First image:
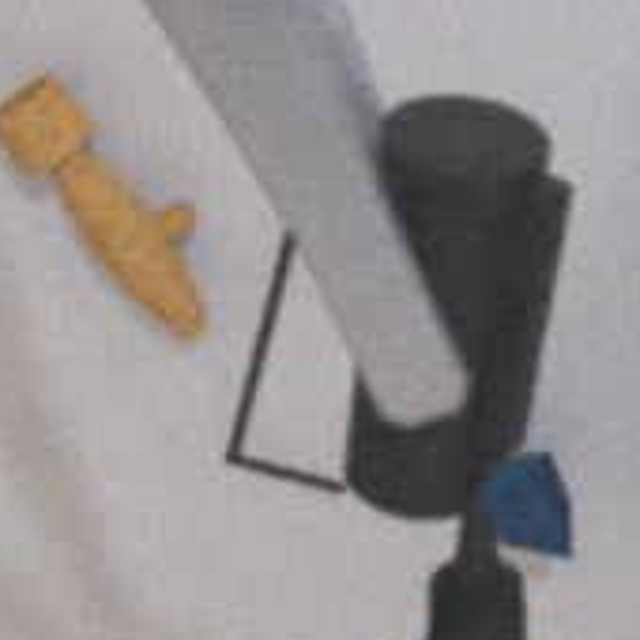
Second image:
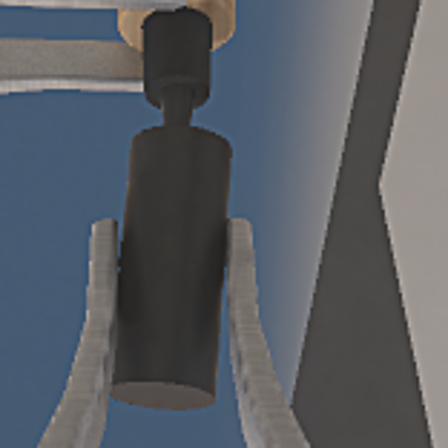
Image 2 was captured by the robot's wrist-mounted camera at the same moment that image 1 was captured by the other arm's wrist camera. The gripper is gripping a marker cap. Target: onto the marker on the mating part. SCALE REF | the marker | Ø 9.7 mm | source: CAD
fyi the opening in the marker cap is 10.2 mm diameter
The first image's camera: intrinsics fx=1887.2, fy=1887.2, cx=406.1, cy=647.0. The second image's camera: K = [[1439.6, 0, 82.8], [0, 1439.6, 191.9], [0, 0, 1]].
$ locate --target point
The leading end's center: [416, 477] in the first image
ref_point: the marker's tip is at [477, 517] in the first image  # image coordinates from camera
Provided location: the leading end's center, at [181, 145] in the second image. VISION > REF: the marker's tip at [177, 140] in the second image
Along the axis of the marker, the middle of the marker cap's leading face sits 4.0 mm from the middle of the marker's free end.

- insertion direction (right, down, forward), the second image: [0.03, -0.87, 0.50]
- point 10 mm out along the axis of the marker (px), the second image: [177, 207]

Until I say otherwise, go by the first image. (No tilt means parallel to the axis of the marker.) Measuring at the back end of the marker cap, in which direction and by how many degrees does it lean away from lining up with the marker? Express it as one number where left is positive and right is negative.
-7.6°

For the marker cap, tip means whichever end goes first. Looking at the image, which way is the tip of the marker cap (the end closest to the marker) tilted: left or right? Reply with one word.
left
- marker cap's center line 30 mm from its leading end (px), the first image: [462, 163]

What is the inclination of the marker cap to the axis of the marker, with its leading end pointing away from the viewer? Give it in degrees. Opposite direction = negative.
4.3
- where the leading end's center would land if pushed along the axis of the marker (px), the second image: [181, 118]
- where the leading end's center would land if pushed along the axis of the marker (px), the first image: [417, 515]
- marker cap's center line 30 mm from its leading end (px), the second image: [162, 376]
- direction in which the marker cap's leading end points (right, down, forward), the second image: [0.10, -0.92, 0.37]
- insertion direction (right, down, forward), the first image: [0.02, 0.78, 0.62]

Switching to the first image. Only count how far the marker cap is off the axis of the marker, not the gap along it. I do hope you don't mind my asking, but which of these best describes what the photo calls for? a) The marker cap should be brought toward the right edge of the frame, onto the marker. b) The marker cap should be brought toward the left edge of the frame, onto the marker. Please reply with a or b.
a

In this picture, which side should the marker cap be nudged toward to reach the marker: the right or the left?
It should be nudged toward the right.
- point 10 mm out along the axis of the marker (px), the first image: [477, 419]
